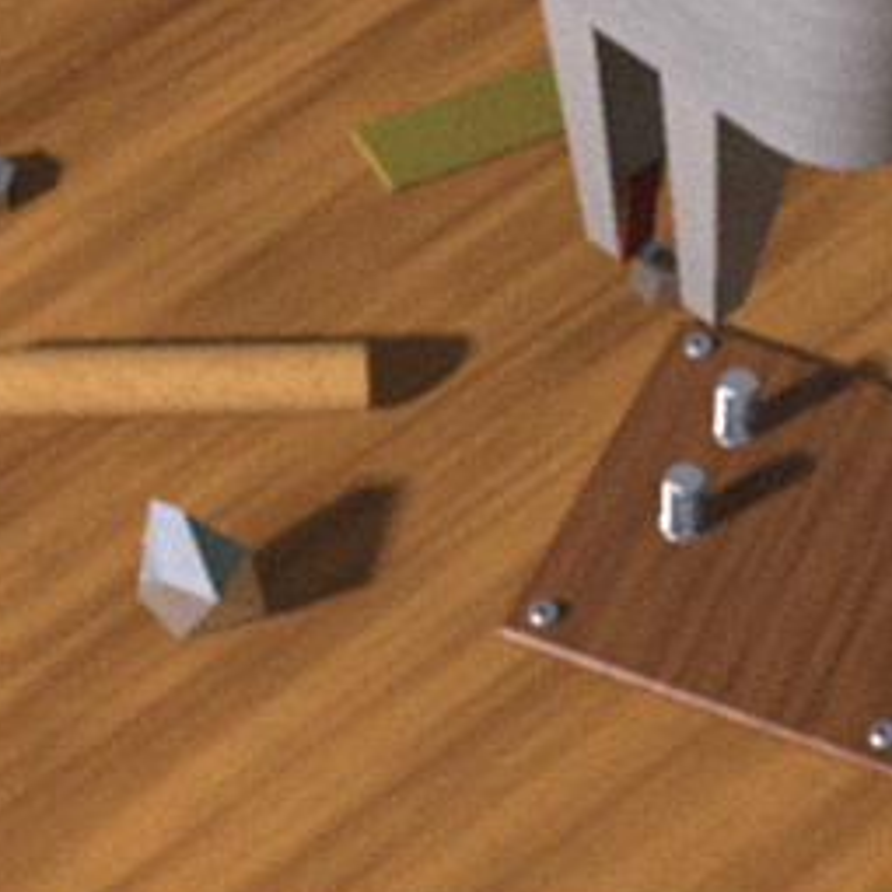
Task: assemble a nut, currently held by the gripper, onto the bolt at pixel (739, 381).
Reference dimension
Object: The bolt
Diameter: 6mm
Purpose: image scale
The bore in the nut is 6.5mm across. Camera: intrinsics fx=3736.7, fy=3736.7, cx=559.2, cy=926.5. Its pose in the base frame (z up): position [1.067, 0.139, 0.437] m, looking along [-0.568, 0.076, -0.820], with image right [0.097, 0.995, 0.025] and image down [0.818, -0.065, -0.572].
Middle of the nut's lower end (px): (663, 291)
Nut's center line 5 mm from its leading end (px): (673, 262)
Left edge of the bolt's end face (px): (720, 380)
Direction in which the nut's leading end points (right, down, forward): [-0.25, 0.70, 0.67]
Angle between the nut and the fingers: 17°
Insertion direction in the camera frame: [-0.03, 0.57, 0.82]
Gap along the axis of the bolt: 34.5 mm
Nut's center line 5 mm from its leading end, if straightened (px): (665, 266)
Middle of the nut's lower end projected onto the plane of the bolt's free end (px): (653, 453)
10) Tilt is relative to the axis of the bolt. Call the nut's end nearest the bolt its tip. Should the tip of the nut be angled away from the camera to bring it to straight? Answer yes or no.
yes
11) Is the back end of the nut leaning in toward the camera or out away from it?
away
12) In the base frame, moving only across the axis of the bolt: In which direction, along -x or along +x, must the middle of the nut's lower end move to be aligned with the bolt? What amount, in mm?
-x, 13.7 mm
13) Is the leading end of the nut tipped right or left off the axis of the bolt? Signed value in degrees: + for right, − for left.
-12
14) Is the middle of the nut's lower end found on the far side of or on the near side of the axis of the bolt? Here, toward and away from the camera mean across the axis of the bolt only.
Near side
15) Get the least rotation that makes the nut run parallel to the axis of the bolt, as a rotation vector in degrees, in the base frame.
[14, 10, 0]
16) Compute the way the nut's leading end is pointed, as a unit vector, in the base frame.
[0.17, -0.24, -0.96]
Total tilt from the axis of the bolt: 17°
